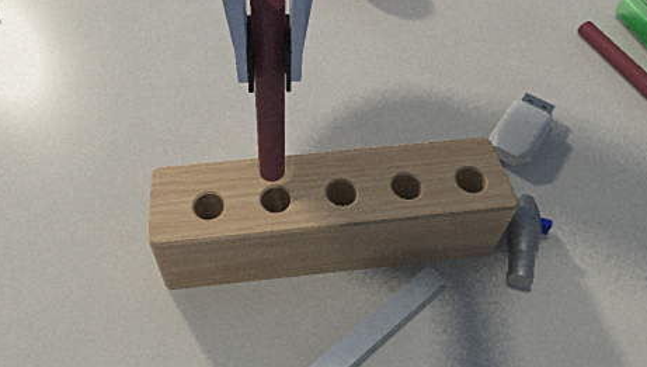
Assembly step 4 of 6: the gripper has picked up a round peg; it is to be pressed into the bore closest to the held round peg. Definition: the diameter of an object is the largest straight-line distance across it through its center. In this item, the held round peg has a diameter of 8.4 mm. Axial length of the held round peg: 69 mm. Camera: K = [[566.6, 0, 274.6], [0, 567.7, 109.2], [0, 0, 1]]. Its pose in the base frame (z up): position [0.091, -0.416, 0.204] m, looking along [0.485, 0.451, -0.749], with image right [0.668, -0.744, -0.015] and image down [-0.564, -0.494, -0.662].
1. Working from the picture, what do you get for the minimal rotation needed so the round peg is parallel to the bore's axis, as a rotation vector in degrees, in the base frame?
[0, 0, 0]
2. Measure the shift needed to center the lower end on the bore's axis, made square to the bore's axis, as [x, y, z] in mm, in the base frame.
[0.9, -0.5, 0.0]
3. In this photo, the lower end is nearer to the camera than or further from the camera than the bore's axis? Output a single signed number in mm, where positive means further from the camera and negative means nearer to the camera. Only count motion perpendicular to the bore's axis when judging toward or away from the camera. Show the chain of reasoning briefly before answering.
Lower end at (272, 171), bore at (275, 198)
Gap along the axis ≈ 17.1 mm
Pushed straight in, it lands at (273, 199)
Its miss has a component of 0.6 px nearer to the camera
Scale that way ≈ 2.44 px/mm
Offset = 0.6 / 2.44 = 0.2 mm
Final answer: -0.2
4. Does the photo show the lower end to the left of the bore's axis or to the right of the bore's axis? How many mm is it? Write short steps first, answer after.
Lower end at (272, 171), bore at (275, 198)
Gap along the axis ≈ 17.1 mm
Pushed straight in, it lands at (273, 199)
Its miss has a component of 2.8 px to the left
Scale that way ≈ 2.86 px/mm
Offset = 2.8 / 2.86 = 1.0 mm
Final answer: 1.0 mm left
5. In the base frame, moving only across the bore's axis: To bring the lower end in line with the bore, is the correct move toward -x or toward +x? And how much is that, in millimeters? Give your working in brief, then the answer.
Move to the right ≈ 1.0 mm, along [0.69, -0.73, 0.00]
Move further from the camera ≈ 0.3 mm, along [0.73, 0.69, 0.00]
x: 1.0 × 0.69 + 0.3 × 0.73 = 0.9 mm
Final answer: 0.9 mm +x
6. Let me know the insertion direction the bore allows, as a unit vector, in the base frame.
[0.00, 0.00, -1.00]
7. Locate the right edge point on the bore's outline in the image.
(290, 198)
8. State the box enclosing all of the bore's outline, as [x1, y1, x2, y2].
[260, 186, 290, 211]
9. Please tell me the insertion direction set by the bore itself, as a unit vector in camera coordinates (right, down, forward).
[0.02, 0.66, 0.75]
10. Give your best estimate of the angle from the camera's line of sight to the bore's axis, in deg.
33
